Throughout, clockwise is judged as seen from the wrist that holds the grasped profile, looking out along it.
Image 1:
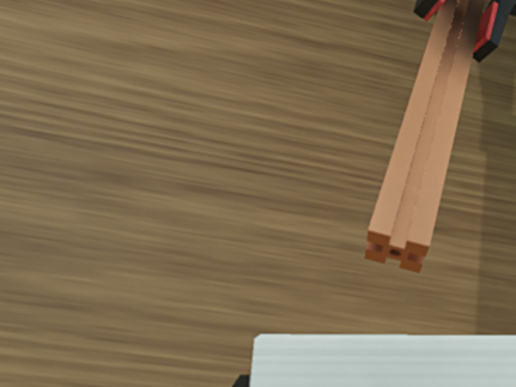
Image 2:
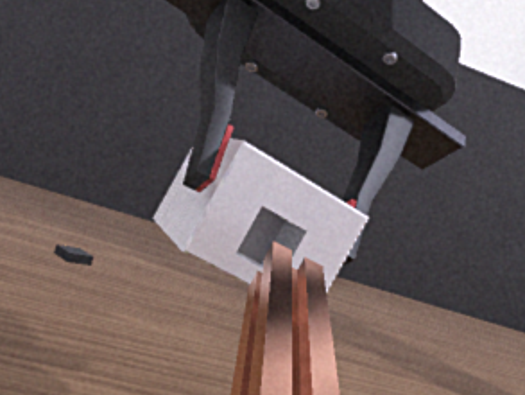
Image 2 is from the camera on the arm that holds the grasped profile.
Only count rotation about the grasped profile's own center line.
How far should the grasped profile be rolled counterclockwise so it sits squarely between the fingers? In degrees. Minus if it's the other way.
27
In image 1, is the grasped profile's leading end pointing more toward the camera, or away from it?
toward
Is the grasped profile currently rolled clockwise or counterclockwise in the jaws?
clockwise
